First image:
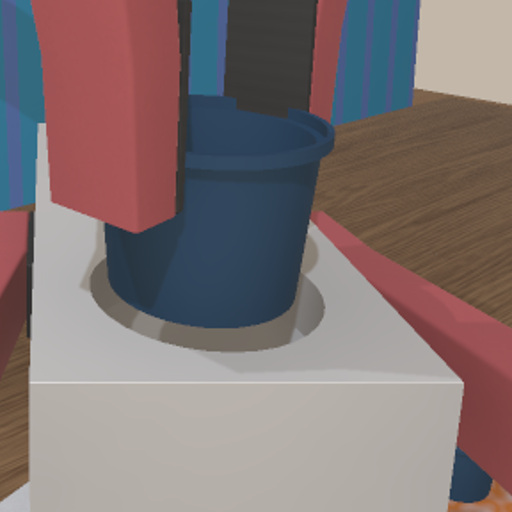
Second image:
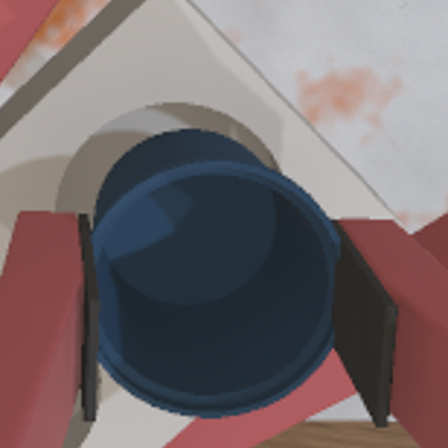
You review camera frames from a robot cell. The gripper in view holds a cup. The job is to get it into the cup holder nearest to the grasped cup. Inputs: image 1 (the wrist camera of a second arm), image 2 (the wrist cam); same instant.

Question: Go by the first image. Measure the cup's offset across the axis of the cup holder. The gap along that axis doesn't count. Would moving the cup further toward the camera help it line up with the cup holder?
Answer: No
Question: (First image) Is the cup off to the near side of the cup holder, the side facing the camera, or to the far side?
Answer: near
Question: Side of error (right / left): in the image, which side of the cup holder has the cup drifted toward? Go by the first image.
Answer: Left
